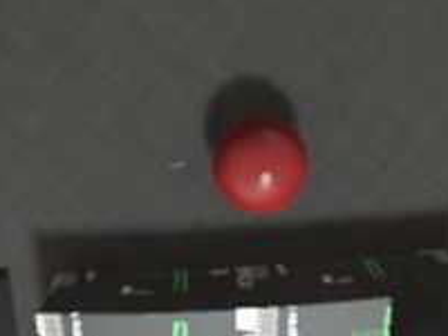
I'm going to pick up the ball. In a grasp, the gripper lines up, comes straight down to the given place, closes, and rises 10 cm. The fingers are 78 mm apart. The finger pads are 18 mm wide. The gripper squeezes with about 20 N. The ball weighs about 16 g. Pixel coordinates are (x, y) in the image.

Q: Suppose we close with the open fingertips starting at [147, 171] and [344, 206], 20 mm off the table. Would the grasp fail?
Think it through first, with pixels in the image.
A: Way in: clear.
The fingers overlap it by 17 mm from their tips.
Width at the pads: 36 mm
Once gripped, the pads press on it about 15° from head-on.
Weight: about 16 g
Center of mass: [260, 164], 9 mm horizontally from the middle of where it's gripped
The pads can hold that.
Answer: No
